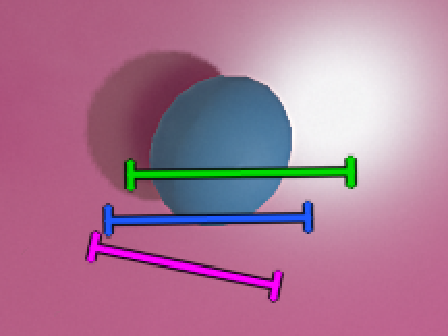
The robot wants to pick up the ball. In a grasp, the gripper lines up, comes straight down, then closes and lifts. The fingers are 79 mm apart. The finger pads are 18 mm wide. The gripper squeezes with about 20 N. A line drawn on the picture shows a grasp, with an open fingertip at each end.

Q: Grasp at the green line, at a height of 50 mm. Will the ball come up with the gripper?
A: No
